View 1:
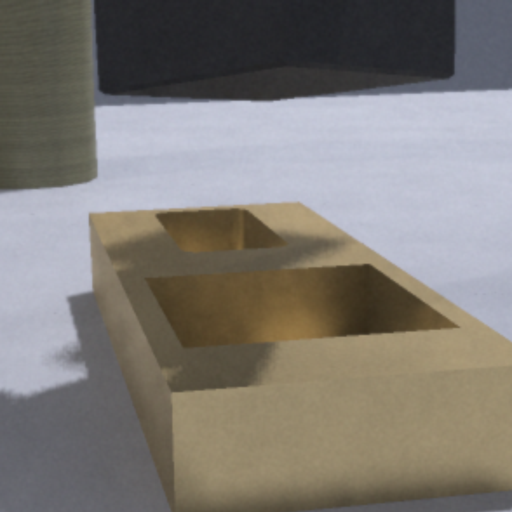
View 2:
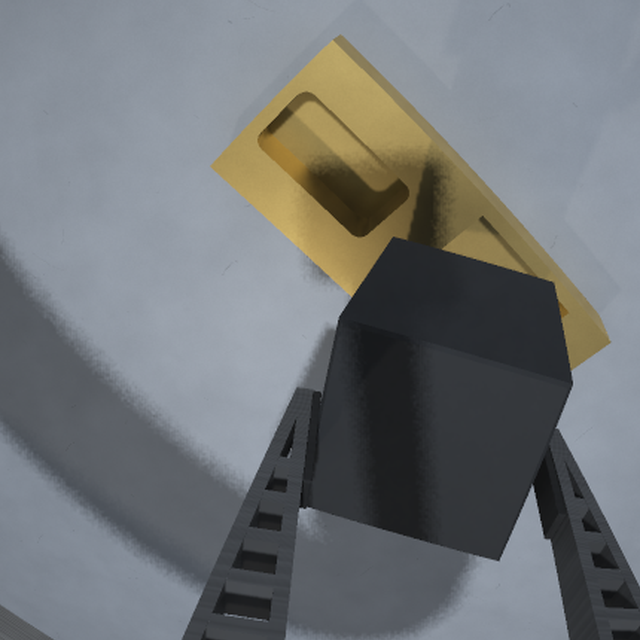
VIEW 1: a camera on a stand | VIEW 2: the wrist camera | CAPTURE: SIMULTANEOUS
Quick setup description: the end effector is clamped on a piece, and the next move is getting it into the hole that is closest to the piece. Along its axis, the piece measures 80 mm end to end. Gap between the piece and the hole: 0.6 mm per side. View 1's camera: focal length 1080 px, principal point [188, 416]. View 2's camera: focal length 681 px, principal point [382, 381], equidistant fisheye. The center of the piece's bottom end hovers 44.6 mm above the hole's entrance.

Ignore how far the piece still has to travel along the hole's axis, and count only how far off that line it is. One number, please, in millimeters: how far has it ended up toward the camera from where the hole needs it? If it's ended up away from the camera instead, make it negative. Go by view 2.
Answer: +14.4 mm
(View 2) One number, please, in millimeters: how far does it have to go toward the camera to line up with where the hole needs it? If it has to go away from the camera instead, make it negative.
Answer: -14.4 mm
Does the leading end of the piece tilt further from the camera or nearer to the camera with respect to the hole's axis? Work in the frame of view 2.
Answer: Further
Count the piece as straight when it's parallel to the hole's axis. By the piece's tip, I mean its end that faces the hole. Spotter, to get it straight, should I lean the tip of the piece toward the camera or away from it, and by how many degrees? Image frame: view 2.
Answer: Toward the camera, 9°
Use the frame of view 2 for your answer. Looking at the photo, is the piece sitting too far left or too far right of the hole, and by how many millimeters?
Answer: Too far left, 9.1 mm
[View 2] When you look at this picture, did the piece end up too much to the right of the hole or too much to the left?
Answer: left
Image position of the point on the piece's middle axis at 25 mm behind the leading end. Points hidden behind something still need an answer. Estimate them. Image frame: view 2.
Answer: [446, 361]
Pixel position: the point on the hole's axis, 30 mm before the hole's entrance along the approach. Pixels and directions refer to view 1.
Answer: [290, 164]
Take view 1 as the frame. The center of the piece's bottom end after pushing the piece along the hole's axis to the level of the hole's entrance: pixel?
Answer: [274, 281]
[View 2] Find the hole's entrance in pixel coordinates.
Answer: [474, 307]
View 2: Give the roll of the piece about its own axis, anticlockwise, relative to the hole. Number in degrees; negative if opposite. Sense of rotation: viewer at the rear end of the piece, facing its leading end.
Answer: 34
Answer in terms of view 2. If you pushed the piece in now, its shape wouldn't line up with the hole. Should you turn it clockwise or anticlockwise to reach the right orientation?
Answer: Turn it clockwise.
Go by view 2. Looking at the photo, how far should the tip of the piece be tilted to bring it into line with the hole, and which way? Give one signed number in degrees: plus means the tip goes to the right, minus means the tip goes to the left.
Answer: -5°
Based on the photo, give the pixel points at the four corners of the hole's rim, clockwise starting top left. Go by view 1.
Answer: [144, 278], [369, 263], [461, 327], [183, 348]
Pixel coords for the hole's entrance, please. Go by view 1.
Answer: [288, 300]
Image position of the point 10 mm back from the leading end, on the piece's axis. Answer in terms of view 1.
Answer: [274, 39]
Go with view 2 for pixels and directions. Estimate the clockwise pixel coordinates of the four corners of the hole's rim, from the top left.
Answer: [377, 302], [482, 215], [569, 312], [466, 387]
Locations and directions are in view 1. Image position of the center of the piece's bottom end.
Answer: [275, 86]
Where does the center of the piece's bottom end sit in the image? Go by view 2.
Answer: [452, 332]
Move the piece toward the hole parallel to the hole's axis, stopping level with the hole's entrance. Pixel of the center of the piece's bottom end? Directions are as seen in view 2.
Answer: [449, 277]
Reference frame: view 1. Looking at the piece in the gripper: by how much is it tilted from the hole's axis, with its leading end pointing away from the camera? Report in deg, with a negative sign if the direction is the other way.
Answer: -10
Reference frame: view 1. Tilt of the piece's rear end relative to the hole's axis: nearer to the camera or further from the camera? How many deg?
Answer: 10 degrees further
